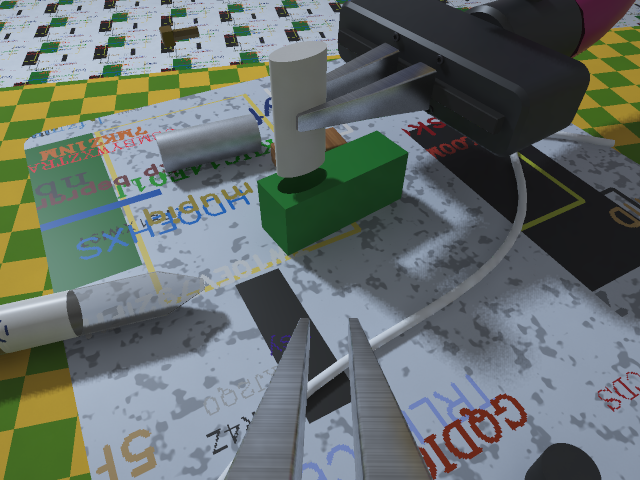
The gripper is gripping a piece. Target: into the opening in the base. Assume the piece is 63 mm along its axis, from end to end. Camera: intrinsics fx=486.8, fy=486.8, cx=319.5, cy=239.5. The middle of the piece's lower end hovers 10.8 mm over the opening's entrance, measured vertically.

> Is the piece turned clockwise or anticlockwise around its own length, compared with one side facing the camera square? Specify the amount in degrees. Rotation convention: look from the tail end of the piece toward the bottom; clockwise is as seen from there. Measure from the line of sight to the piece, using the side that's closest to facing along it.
Anticlockwise, 33°
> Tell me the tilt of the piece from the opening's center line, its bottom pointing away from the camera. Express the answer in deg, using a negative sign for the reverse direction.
0
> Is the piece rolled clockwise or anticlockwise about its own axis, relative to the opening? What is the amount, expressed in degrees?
0°
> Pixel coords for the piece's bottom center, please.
(301, 165)
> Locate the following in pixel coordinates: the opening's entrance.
(302, 180)
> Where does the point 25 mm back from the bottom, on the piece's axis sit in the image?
(300, 125)
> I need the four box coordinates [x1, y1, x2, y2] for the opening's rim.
[277, 167, 327, 193]
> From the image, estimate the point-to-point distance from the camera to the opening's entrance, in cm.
27.4 cm
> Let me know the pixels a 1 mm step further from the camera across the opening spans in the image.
1.1
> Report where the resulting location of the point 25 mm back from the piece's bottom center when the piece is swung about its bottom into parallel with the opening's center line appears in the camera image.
(300, 125)
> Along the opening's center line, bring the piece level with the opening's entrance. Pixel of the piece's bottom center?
(301, 180)
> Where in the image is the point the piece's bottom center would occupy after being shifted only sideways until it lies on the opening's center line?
(302, 164)
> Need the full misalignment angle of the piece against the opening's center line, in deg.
0°
